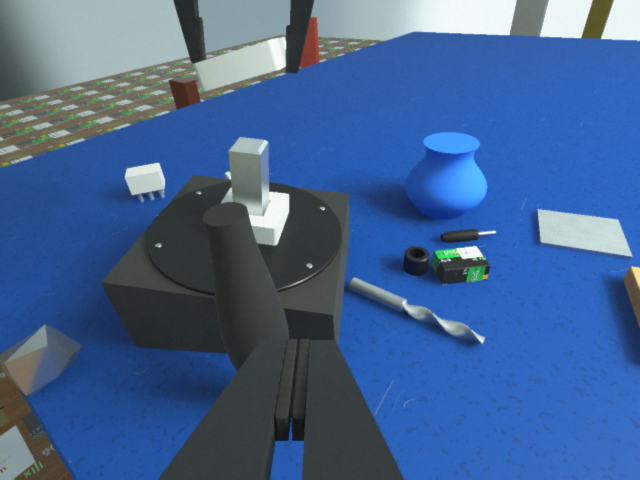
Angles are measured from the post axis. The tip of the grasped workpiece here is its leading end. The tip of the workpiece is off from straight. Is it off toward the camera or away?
toward
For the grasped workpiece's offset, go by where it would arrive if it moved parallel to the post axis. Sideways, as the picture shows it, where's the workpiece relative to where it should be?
Too far right
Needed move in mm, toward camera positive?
9.3 mm
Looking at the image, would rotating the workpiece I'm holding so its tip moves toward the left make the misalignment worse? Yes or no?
No
